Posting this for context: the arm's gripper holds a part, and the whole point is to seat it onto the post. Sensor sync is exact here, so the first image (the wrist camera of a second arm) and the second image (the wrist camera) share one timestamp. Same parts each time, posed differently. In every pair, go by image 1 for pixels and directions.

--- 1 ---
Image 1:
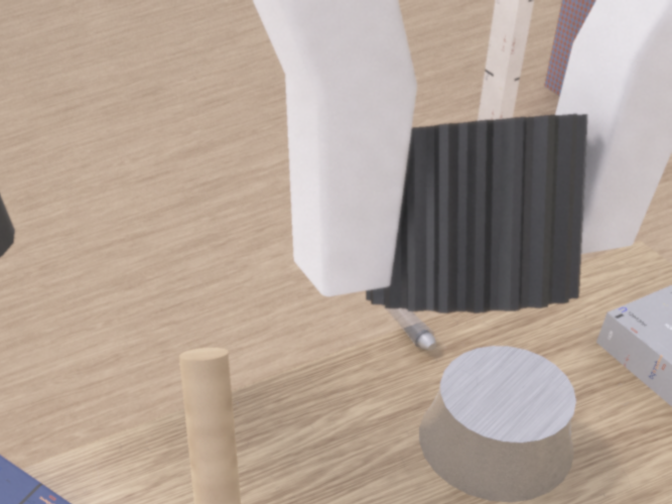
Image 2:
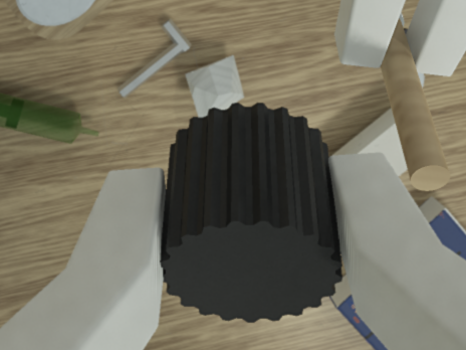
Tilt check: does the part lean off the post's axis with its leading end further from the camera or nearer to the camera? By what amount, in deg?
2° nearer
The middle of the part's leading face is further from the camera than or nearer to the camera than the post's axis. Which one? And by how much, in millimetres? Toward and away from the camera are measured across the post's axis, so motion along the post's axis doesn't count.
1.6 mm nearer
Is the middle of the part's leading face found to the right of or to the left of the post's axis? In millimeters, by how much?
31.7 mm right

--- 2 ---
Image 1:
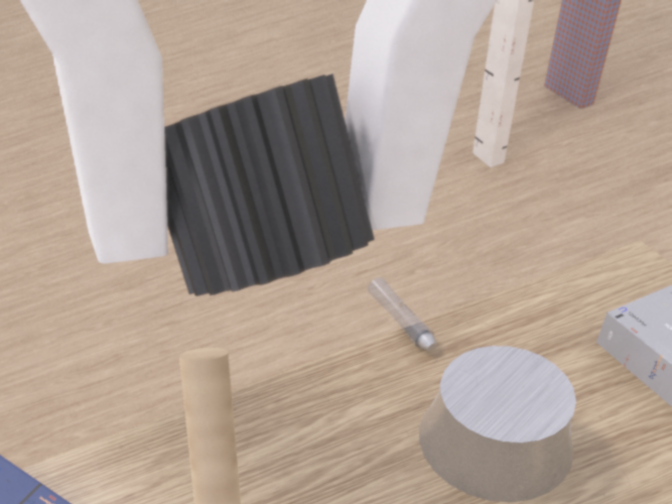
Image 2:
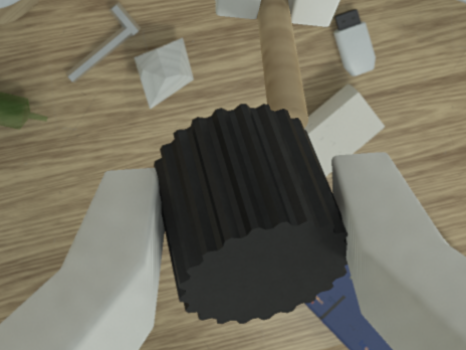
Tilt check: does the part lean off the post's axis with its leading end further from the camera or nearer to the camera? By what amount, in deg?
1° nearer
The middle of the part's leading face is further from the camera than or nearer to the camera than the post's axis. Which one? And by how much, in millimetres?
2.0 mm nearer
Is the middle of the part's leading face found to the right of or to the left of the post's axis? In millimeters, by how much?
10.2 mm right

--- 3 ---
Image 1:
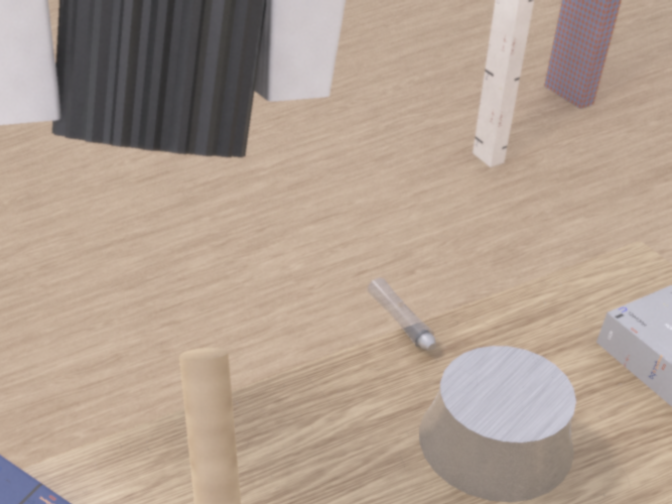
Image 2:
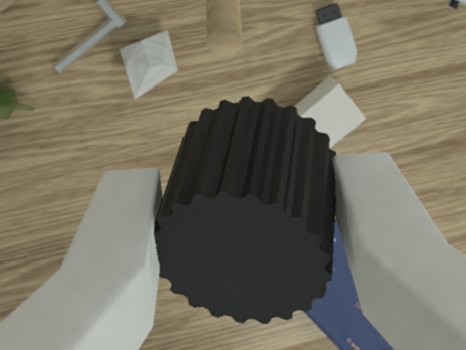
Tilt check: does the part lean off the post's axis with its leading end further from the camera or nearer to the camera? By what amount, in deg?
5° further
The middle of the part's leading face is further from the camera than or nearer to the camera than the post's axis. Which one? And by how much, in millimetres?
0.3 mm further
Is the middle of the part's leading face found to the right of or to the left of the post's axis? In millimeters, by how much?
4.0 mm left

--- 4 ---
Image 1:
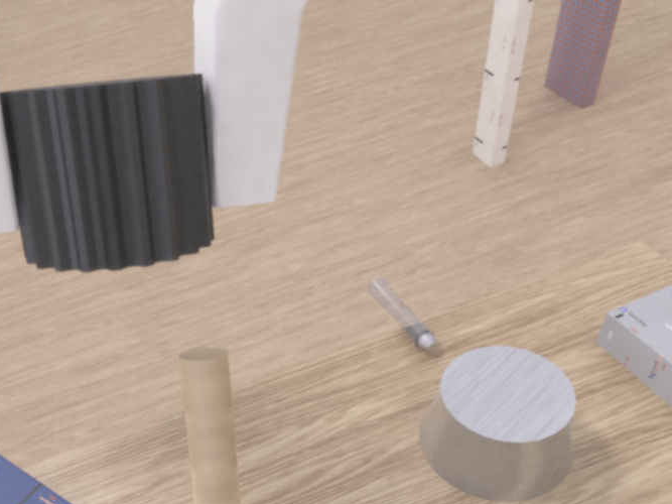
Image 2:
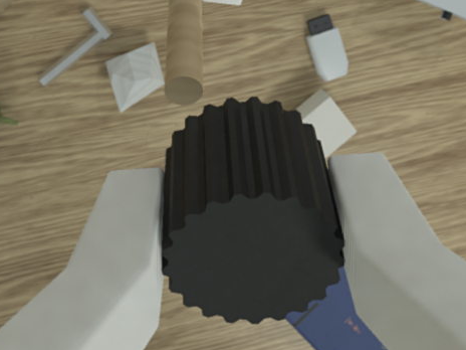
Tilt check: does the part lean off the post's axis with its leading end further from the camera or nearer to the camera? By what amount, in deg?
7° further
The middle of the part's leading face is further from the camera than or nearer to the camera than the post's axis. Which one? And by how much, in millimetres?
0.7 mm nearer
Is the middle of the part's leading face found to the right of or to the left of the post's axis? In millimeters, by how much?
8.9 mm left
